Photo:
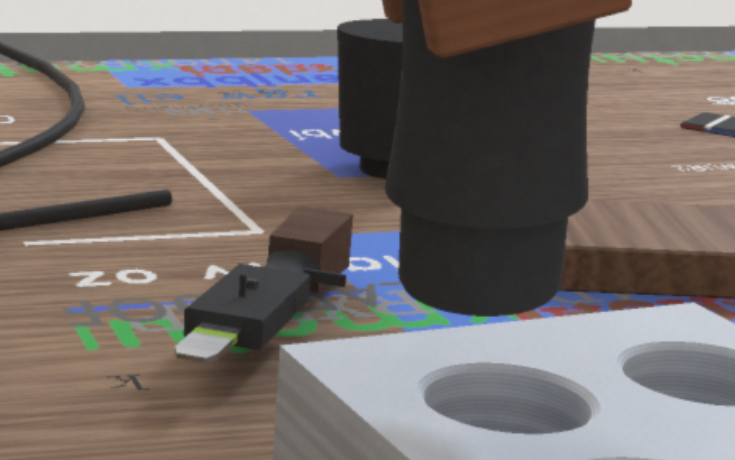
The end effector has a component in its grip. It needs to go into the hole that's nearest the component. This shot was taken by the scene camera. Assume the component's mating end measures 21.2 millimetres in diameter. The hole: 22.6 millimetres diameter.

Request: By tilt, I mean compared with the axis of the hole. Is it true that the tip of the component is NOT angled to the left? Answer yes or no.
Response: yes
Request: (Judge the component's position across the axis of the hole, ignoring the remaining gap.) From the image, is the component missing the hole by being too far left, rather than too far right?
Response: Yes
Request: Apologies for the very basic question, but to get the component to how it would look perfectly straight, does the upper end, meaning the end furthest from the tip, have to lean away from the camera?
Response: Yes
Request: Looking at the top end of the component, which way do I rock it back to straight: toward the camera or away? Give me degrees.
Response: Away from the camera, 6°
